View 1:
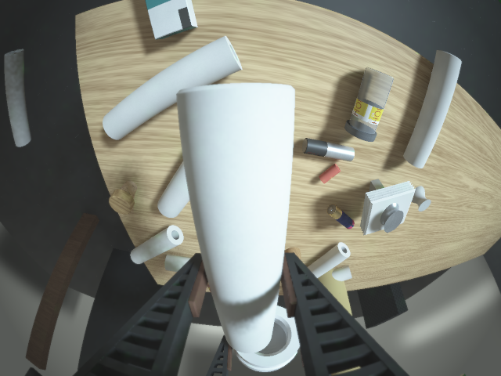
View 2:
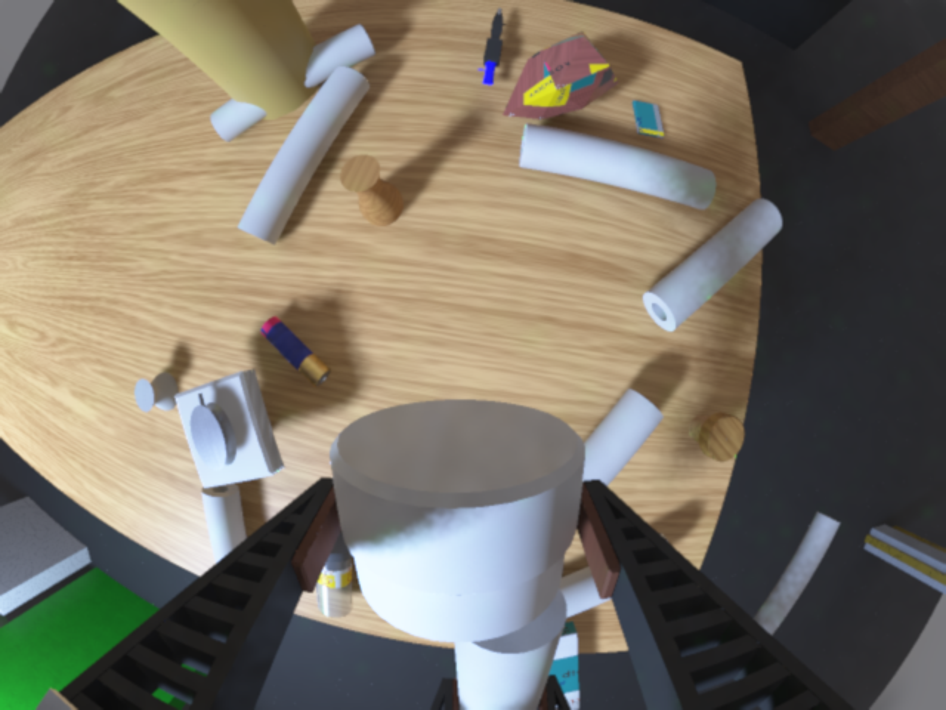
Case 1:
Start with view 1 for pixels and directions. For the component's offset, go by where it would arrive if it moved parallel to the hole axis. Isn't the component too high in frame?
No
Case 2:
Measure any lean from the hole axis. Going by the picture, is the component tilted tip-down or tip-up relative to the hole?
tip-down
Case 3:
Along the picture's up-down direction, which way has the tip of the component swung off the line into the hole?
Downward
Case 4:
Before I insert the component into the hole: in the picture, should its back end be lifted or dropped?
Dropped
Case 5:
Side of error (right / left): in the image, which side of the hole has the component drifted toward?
Left
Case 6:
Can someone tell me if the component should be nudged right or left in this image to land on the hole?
It should be nudged right.
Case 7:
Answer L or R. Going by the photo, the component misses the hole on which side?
L
